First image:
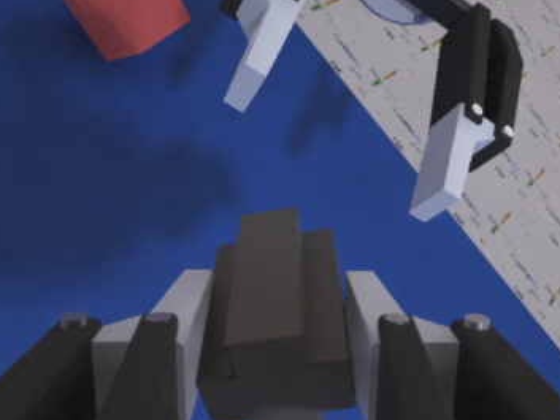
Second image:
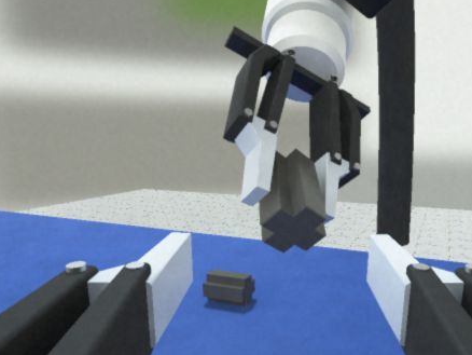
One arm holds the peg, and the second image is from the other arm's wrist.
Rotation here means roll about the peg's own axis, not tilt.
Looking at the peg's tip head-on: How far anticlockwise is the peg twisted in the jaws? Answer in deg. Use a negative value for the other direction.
-12
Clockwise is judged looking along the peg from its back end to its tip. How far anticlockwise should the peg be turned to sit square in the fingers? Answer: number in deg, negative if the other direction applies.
-12
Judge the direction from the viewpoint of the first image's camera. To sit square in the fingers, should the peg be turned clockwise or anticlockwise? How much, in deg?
clockwise, 12°
